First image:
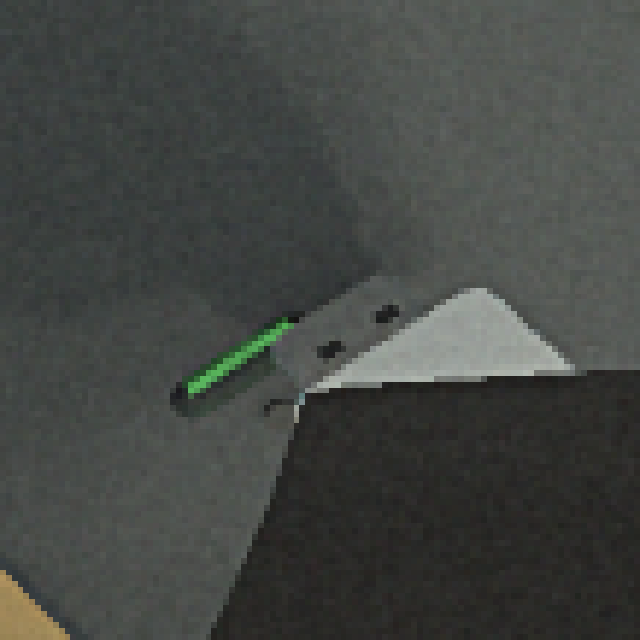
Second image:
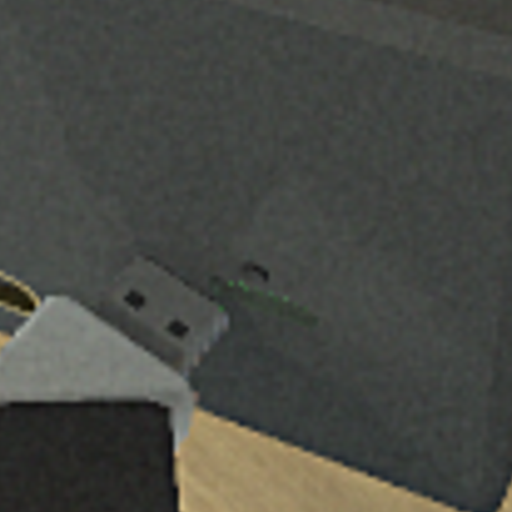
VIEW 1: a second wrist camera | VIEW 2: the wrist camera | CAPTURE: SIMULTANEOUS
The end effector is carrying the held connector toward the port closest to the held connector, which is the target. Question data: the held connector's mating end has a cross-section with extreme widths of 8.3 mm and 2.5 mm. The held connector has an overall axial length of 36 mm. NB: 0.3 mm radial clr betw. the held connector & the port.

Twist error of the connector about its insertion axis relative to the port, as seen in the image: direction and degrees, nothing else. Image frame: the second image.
clockwise 11°
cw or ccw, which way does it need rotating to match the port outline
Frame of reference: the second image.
ccw
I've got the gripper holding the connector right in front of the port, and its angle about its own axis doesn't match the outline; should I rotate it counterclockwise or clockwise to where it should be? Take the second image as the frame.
Rotate it 11° counterclockwise.
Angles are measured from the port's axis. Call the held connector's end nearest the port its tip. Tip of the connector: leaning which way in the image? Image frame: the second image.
Right
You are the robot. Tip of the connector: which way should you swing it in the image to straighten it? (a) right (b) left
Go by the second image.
b
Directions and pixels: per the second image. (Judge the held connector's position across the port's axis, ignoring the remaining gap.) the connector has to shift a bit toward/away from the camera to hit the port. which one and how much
toward, 2.1 mm
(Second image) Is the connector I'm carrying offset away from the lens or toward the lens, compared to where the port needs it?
It's offset away from the lens.
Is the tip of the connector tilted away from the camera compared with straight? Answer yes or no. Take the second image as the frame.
yes
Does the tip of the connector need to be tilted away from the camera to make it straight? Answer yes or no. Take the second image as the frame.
no
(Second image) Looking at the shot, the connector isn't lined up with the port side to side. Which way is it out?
Left
